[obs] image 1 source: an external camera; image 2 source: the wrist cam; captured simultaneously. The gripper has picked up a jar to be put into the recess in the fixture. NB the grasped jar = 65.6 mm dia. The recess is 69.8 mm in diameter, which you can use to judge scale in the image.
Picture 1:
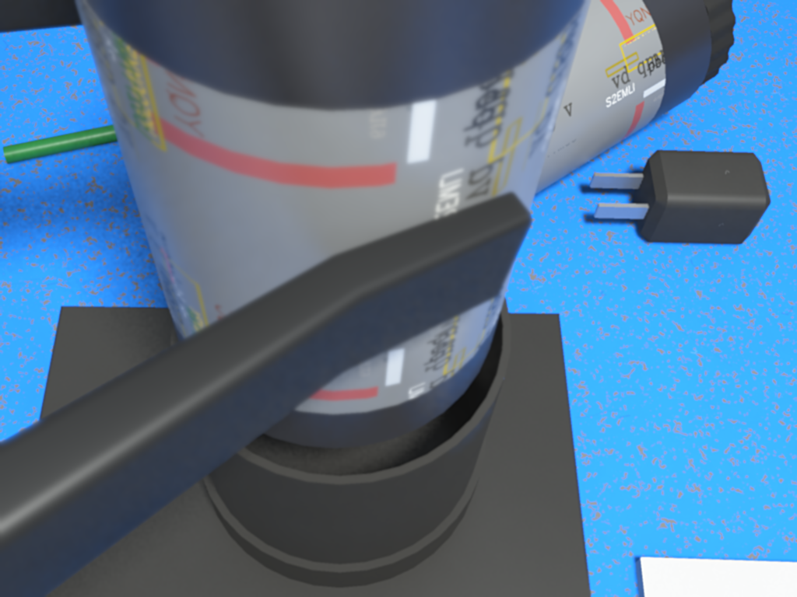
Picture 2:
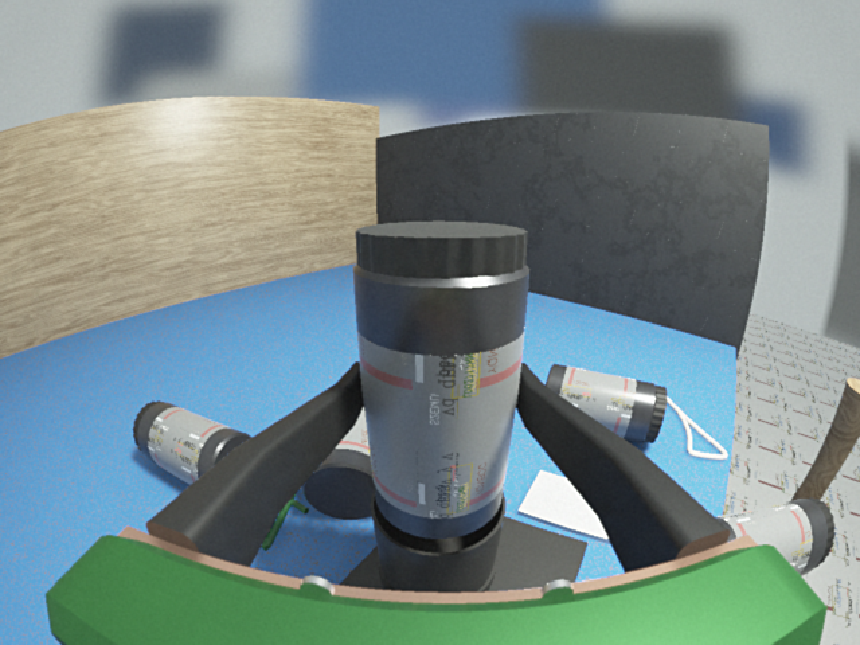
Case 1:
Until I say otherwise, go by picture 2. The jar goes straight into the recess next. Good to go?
Yes. It's lined up and straight, so slide it straight in.
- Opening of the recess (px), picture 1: [342, 322]
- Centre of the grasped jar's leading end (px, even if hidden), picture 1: [336, 304]
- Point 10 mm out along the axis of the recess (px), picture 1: [342, 298]
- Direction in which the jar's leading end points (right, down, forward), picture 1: [-0.05, 0.51, 0.86]
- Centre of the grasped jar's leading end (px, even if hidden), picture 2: [438, 491]
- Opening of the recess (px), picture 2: [438, 500]
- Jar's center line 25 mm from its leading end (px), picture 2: [439, 456]
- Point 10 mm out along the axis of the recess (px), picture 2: [438, 488]
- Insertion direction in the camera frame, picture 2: [0.00, 0.94, 0.35]
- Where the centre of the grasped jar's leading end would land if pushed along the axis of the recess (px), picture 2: [438, 502]
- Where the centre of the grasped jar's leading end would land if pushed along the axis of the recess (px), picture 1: [337, 325]

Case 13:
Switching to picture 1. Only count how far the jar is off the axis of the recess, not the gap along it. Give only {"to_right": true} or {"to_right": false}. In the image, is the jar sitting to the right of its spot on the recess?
{"to_right": false}

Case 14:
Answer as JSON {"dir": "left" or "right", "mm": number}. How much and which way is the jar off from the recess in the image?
{"dir": "left", "mm": 1.2}

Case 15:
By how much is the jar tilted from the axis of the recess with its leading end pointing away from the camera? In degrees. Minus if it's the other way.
0
